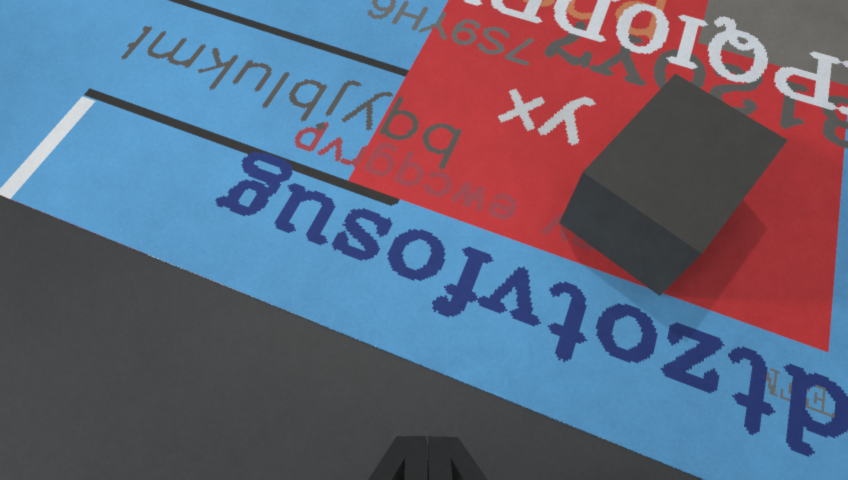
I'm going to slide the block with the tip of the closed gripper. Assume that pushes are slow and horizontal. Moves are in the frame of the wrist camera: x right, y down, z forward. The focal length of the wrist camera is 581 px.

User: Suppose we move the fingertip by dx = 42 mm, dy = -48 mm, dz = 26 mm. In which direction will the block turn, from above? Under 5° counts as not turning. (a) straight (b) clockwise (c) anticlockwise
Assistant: b

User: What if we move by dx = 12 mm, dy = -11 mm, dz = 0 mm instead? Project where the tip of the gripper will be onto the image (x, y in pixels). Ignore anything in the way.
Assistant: (500, 404)

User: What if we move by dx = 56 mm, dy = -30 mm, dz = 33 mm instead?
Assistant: (682, 273)

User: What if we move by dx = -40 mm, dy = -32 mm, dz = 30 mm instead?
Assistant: (239, 263)

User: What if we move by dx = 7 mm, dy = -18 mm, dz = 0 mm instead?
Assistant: (468, 360)

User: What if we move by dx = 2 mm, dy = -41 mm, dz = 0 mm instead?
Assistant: (436, 214)
